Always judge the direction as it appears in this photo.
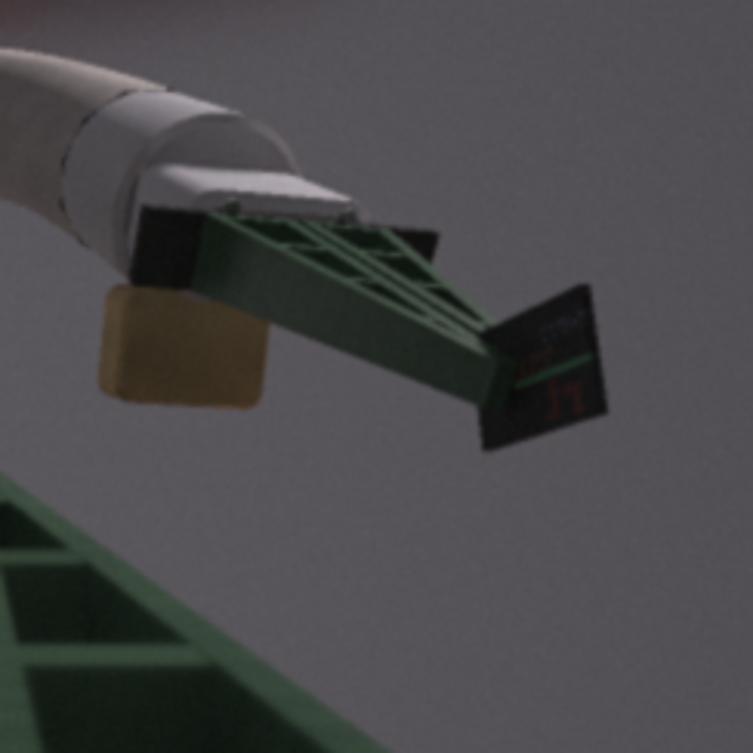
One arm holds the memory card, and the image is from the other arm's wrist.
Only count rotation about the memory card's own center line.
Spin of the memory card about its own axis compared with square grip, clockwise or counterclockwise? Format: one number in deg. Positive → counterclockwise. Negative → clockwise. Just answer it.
3
